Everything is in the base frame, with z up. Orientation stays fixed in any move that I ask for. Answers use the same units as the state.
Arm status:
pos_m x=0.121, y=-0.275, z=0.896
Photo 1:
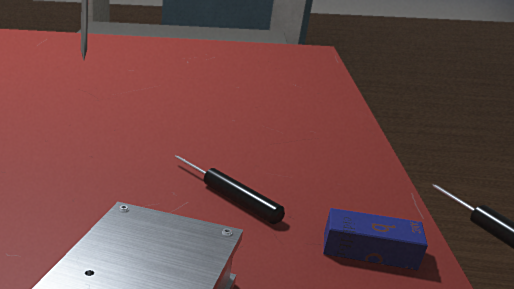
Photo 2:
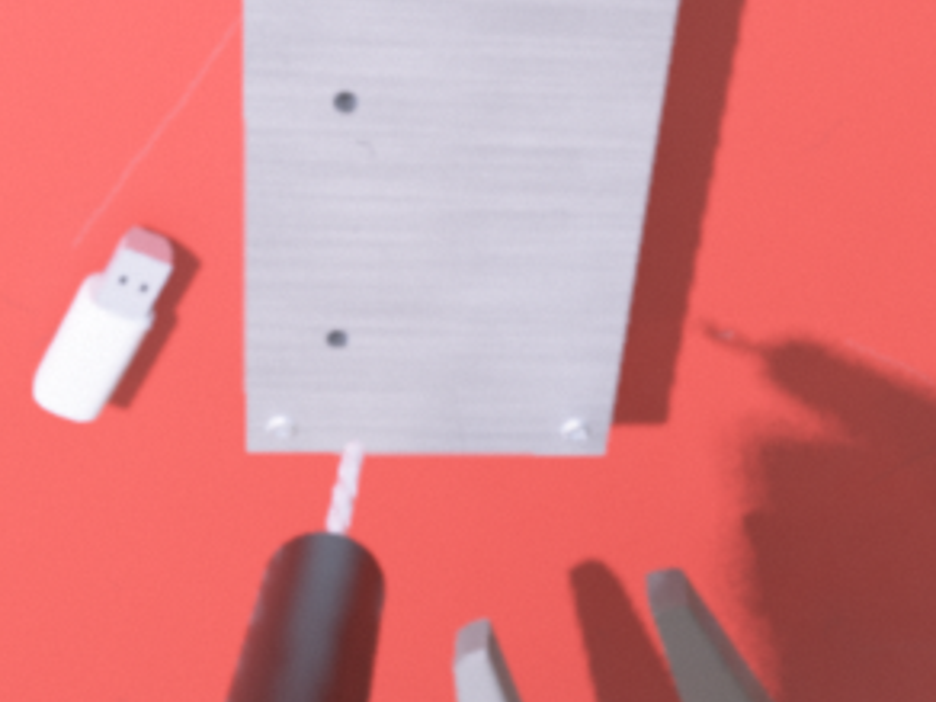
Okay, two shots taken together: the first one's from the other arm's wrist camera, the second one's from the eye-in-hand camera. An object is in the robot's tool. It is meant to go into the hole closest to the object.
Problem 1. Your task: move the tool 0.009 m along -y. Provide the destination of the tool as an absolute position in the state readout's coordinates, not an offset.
x=0.121, y=-0.284, z=0.896
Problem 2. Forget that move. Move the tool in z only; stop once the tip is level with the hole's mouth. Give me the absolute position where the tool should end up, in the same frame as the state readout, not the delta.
x=0.121, y=-0.275, z=0.822
